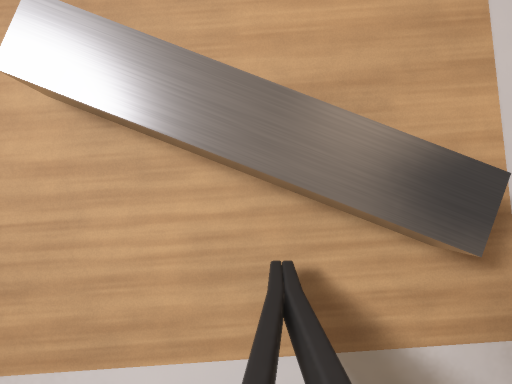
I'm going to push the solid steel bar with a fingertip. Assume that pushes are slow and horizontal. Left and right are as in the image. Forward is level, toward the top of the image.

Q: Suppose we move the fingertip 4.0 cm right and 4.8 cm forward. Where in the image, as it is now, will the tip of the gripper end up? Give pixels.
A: [370, 169]

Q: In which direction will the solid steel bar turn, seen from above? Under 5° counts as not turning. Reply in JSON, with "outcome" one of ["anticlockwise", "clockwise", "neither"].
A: {"outcome": "anticlockwise"}
